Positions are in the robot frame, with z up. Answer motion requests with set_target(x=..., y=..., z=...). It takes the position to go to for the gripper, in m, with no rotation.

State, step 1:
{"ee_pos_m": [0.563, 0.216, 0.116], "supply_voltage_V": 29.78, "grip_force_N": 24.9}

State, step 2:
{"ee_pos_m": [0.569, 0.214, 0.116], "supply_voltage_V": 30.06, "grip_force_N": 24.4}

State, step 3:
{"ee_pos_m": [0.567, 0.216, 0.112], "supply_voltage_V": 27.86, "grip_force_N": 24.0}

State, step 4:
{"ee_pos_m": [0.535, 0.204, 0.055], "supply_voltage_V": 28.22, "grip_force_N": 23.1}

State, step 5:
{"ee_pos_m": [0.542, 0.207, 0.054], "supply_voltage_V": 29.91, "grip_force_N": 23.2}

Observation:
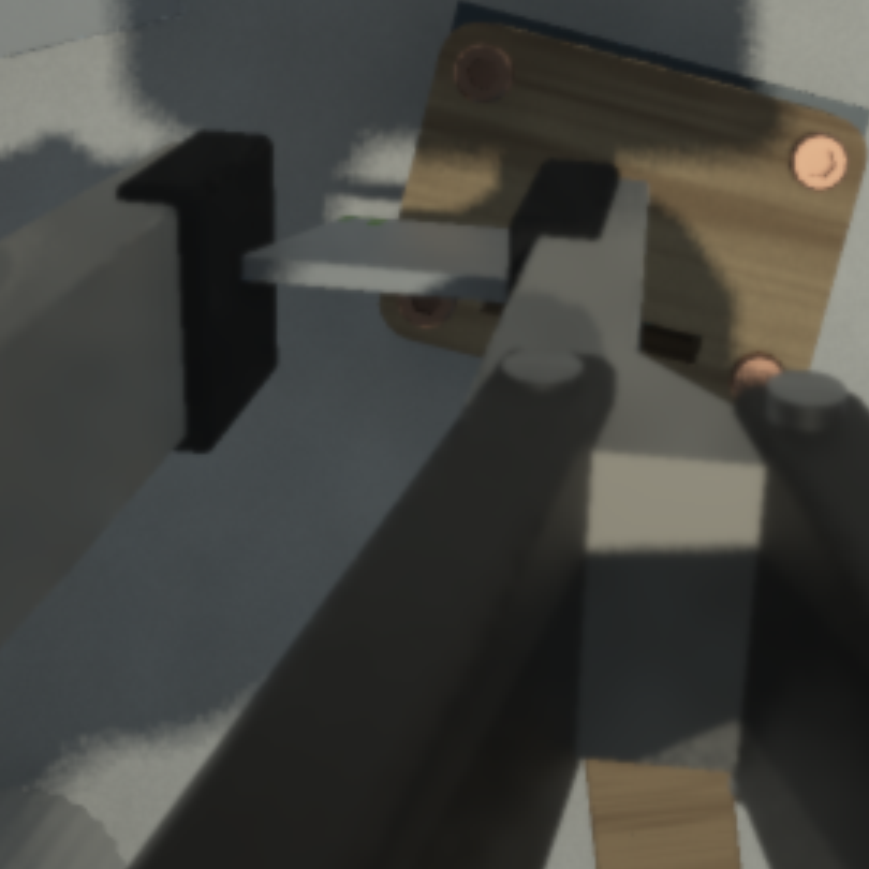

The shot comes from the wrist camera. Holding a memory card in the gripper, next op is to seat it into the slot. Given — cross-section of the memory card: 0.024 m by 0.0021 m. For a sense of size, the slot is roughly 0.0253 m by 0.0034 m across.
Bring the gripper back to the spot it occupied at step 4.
set_target(x=0.535, y=0.204, z=0.055)
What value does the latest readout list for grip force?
23.2 N
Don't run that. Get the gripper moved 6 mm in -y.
set_target(x=0.542, y=0.201, z=0.054)
